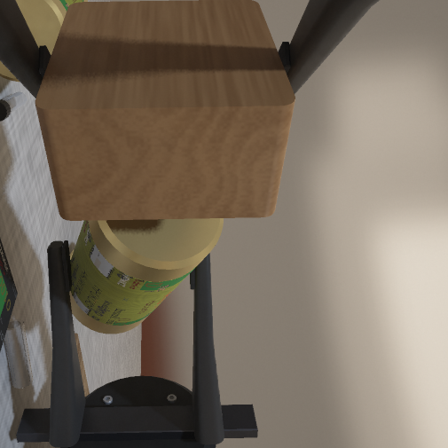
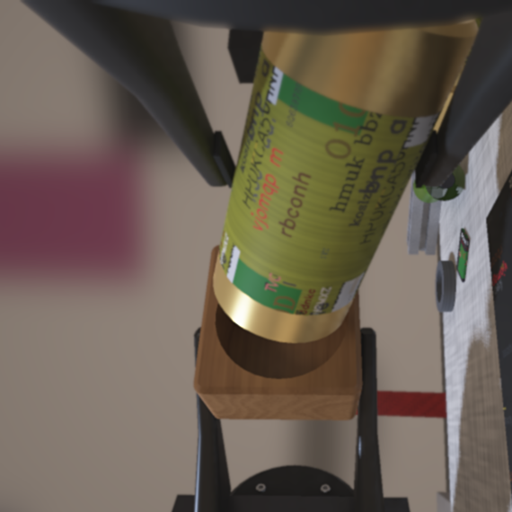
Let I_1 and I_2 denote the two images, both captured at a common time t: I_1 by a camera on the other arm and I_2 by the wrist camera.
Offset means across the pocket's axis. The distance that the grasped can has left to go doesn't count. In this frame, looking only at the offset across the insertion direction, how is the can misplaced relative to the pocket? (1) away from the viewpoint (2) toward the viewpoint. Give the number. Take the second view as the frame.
2

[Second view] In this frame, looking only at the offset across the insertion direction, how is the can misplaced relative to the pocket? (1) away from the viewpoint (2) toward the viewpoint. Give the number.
2

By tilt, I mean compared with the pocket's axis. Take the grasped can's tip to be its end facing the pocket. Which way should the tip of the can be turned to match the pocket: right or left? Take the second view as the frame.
Right

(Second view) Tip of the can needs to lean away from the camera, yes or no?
Yes

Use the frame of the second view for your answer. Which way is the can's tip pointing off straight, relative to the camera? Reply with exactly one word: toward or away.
toward

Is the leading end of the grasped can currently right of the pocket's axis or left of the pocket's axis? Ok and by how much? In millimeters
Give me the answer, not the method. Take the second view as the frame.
right, 1 mm

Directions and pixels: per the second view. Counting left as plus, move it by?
1 mm
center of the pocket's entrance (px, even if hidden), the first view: (164, 156)
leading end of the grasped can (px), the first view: (162, 202)
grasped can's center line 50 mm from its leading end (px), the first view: (130, 255)
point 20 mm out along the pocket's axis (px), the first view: (165, 202)
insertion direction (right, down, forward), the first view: [-0.01, -0.75, -0.66]
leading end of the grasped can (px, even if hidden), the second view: (280, 293)
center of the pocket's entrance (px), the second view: (281, 314)
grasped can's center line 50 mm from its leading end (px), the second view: (323, 166)
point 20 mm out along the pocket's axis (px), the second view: (277, 288)
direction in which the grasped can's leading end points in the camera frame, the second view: [-0.28, 0.73, 0.63]
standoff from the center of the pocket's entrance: 19 mm
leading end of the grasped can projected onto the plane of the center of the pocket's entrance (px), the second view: (284, 316)
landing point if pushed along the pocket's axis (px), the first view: (161, 158)

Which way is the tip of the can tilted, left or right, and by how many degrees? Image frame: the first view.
Right, 16 degrees

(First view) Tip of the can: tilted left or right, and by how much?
Right by 16°
